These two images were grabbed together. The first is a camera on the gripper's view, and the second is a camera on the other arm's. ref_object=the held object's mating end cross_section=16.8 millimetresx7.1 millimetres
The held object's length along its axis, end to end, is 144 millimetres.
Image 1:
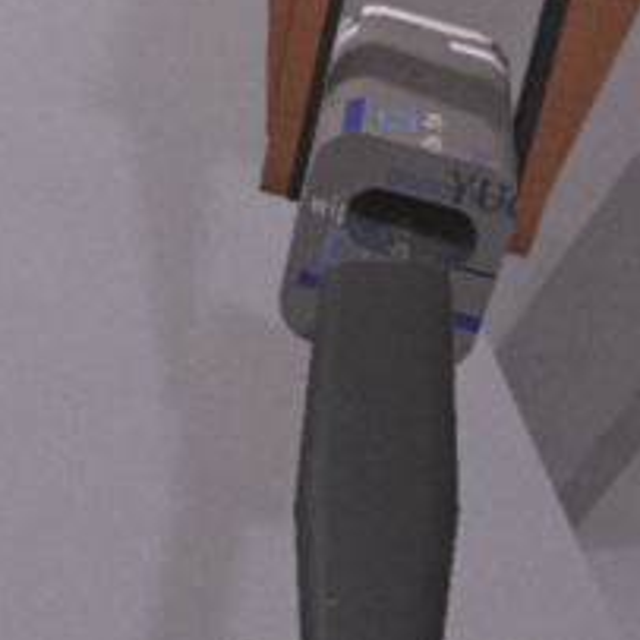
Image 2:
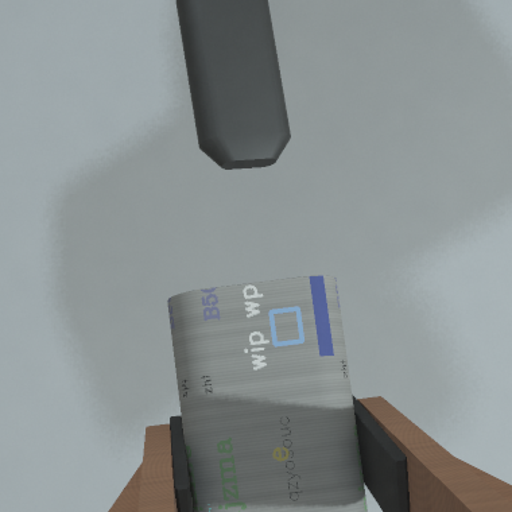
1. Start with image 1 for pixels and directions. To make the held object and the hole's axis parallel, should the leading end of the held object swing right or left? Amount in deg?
2° right

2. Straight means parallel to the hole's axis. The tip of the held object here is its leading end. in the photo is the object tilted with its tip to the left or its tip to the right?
left

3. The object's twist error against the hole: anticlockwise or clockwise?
The twist error is anticlockwise.

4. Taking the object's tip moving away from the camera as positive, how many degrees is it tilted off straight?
-2°

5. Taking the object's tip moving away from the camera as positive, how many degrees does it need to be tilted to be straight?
2°

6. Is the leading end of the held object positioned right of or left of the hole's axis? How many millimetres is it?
3 mm left

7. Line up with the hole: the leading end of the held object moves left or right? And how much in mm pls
3 mm right

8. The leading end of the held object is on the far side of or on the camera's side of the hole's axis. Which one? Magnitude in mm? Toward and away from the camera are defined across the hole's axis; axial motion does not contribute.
3 mm to the camera's side

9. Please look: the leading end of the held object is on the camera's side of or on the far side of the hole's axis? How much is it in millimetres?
3 mm to the camera's side
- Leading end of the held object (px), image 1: (385,275)
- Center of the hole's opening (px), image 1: (410,229)
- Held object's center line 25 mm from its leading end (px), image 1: (381,375)
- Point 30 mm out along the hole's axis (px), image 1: (403,327)
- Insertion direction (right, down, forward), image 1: [0.04, -0.61, 0.79]
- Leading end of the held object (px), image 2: (248,164)
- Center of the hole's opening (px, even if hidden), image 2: (245,296)
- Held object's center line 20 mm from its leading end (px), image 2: (231,56)
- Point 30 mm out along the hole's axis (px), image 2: (224,132)
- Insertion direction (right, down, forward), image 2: [0.12, 0.99, -0.07]
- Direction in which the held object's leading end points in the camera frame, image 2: [0.15, 0.98, -0.09]
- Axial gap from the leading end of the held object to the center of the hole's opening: 23 mm
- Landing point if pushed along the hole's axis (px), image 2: (265,290)
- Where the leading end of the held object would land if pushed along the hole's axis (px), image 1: (392,204)

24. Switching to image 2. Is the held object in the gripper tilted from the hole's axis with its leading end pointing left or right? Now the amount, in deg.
2° right

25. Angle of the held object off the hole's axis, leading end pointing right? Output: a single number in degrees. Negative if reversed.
2
